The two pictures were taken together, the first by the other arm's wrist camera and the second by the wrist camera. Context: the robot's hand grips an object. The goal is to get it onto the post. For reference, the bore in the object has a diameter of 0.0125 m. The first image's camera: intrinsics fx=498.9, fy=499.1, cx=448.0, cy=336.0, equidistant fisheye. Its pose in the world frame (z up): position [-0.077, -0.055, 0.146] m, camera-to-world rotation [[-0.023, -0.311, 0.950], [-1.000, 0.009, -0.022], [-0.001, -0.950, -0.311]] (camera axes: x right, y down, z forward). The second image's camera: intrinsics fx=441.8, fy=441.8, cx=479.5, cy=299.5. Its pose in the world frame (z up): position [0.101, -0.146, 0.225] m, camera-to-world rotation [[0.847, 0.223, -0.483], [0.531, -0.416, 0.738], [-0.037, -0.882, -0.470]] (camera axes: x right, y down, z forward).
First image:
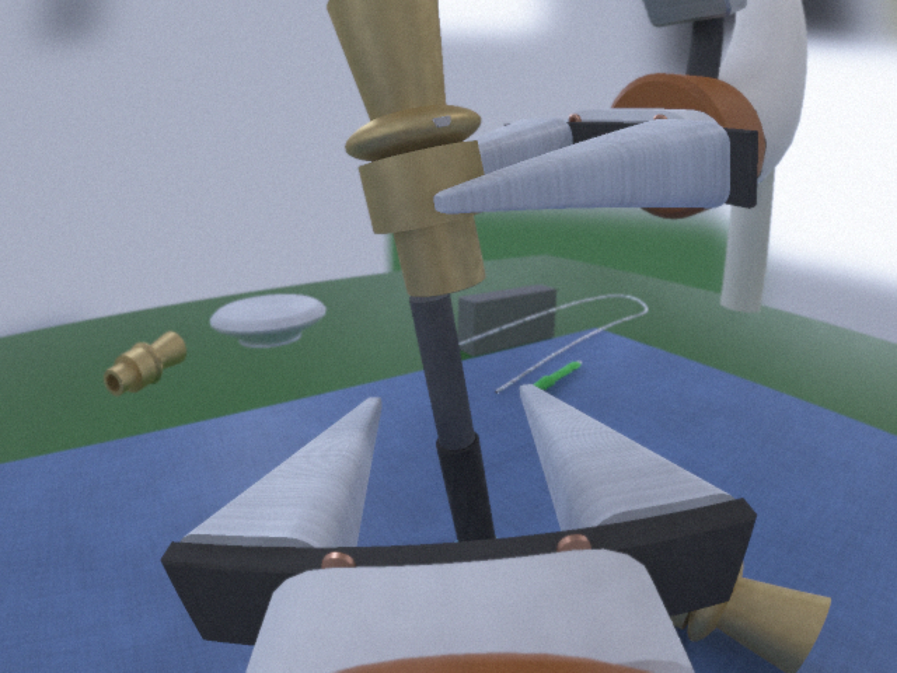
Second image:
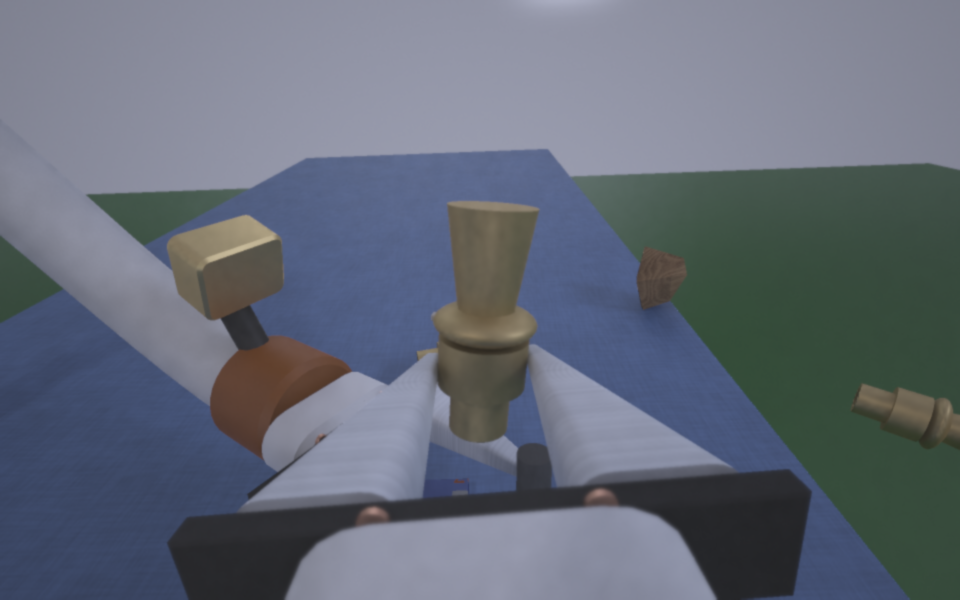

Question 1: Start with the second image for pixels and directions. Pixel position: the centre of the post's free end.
(534, 453)

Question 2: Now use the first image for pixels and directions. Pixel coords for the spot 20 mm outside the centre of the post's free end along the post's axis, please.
(416, 225)

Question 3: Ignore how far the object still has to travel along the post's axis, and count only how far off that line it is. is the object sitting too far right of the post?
yes

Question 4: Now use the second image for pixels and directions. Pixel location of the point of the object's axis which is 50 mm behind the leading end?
(488, 278)

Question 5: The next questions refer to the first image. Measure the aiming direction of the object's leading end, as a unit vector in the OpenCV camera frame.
[0.21, 0.92, 0.32]

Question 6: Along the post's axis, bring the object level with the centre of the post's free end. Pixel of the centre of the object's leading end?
(451, 313)

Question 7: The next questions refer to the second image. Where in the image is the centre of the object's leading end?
(478, 425)

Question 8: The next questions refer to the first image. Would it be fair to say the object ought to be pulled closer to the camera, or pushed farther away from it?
pushed

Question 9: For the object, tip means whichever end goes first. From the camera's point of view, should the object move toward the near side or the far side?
Toward the far side.

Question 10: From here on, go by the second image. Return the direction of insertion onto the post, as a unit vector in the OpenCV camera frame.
[0.01, 0.95, 0.30]

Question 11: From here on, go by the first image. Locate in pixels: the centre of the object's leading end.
(446, 284)

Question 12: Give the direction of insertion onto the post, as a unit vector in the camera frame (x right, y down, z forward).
[0.17, 0.91, 0.38]

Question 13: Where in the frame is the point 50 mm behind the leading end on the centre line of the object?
(400, 77)

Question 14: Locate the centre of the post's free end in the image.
(429, 295)

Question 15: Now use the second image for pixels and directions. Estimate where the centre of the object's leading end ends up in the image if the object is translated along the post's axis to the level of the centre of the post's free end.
(478, 445)

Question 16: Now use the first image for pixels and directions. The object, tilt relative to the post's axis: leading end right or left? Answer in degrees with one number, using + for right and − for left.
2

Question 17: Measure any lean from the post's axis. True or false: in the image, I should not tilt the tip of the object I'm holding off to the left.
False

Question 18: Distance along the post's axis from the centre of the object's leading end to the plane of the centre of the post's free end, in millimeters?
8 mm

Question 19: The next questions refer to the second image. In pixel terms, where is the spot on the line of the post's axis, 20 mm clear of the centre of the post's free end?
(536, 399)

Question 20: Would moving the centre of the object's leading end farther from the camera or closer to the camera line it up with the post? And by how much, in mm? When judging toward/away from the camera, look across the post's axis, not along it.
Closer, 4 mm

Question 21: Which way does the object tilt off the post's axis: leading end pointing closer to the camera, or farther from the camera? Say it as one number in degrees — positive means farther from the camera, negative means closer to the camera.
0
